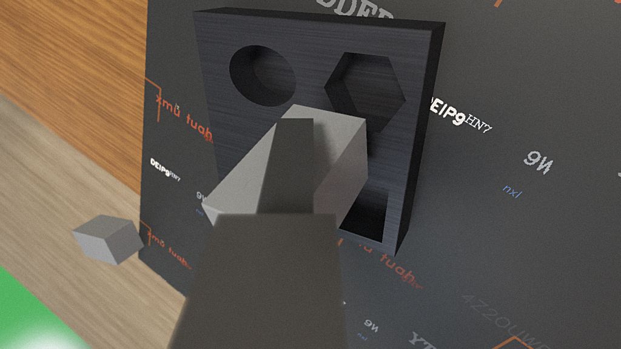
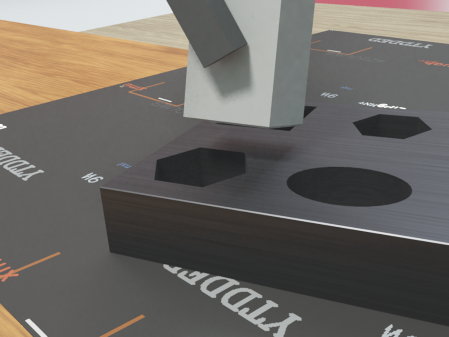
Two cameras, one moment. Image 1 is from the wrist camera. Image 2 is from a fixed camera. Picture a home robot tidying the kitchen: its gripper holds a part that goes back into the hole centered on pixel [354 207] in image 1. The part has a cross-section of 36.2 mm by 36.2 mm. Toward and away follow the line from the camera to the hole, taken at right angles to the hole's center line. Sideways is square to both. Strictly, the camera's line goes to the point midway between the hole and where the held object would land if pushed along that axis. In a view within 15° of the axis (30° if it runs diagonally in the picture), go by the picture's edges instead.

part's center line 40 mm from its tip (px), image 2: (253, 20)
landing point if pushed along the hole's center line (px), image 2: (246, 148)
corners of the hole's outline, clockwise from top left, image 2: (215, 123), (248, 101), (317, 106), (289, 131)
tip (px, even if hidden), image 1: (332, 141)
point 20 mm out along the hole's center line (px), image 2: (265, 73)
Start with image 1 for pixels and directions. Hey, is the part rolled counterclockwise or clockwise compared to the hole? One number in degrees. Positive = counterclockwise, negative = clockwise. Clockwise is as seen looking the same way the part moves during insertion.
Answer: 0
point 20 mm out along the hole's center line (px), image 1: (338, 227)
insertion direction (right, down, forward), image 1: [0.48, -0.45, 0.75]
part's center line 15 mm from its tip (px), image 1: (317, 161)
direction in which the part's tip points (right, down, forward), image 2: [-0.08, 0.99, 0.15]
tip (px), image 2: (244, 122)
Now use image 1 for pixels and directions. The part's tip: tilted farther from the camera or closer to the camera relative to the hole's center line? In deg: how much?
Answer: closer, 15°
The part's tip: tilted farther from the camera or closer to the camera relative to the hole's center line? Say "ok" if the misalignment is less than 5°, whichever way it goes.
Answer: closer
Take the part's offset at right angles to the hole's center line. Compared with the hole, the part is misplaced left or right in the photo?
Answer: Left
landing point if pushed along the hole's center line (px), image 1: (342, 132)
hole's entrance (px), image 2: (267, 115)
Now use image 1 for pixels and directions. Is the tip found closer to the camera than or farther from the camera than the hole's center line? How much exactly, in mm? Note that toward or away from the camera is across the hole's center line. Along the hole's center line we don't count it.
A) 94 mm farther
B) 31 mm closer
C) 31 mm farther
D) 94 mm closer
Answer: B
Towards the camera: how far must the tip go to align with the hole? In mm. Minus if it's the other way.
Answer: -31
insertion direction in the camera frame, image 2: [0.07, 0.92, 0.38]
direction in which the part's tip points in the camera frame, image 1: [0.48, -0.67, 0.56]
